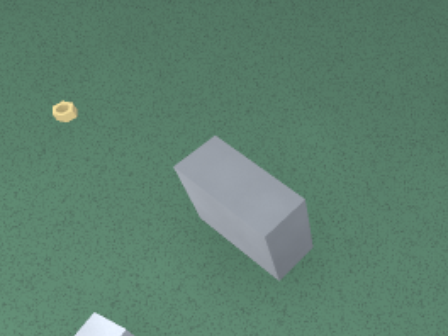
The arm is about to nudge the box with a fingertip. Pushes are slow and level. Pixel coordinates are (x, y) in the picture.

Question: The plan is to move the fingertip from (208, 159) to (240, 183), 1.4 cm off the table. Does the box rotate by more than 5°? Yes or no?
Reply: Yes
